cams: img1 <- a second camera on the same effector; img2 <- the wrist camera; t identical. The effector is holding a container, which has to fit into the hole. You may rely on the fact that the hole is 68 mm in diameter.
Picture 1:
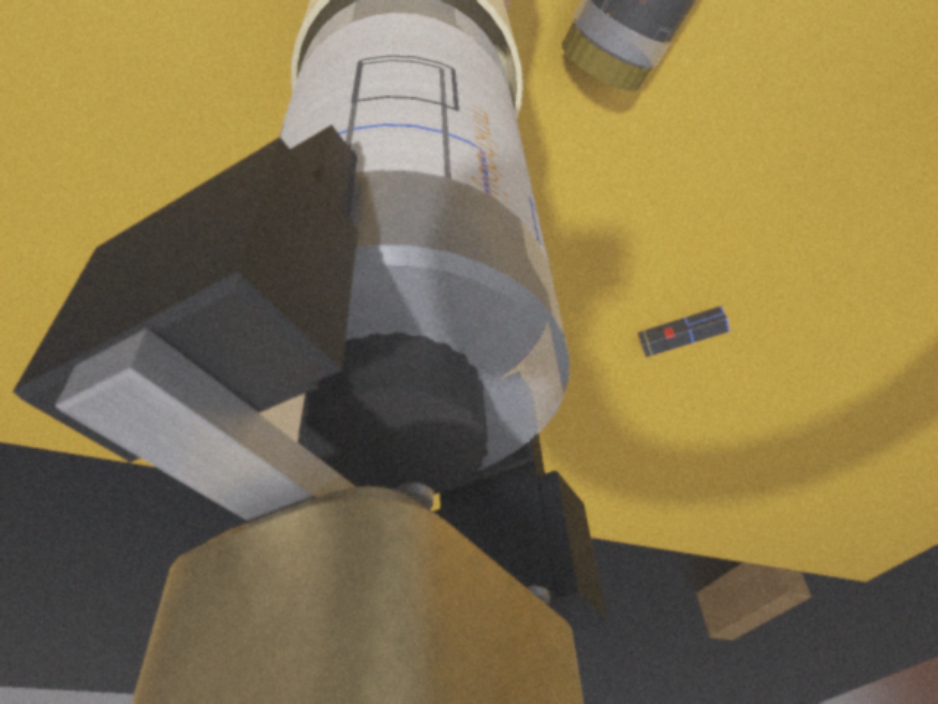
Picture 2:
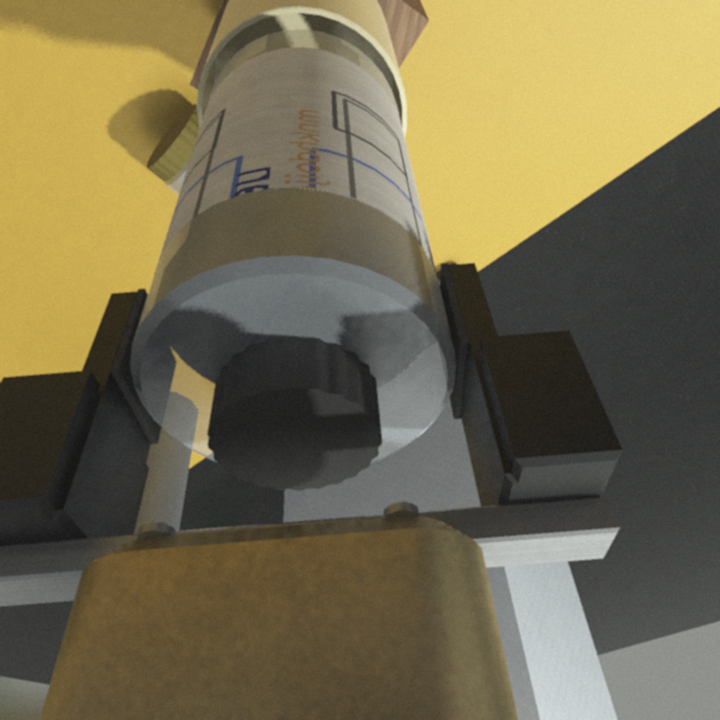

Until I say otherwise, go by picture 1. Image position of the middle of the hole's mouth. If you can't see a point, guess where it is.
(408, 95)
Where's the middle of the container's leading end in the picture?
(405, 104)
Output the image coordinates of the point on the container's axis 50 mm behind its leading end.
(402, 195)
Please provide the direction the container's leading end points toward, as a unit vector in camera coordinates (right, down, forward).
[-0.05, -0.72, 0.69]
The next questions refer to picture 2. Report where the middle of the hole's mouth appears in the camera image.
(303, 124)
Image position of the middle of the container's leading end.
(304, 131)
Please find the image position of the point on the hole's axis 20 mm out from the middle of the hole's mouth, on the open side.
(302, 152)
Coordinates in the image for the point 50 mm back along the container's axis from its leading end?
(302, 213)
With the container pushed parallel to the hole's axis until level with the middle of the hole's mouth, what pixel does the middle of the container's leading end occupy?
(305, 122)
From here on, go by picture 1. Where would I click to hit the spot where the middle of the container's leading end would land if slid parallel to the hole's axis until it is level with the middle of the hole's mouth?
(406, 94)
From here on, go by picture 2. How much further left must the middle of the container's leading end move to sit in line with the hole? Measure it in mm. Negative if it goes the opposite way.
0.4
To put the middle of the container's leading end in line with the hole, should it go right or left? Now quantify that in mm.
Left, 0.4 mm
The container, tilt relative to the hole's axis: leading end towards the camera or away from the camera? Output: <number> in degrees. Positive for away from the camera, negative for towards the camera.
0
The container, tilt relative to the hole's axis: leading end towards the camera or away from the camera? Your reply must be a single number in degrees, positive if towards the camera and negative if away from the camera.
0
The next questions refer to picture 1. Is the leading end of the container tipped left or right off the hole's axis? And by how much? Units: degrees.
0 degrees
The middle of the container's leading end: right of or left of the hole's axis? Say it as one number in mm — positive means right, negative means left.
-0.8
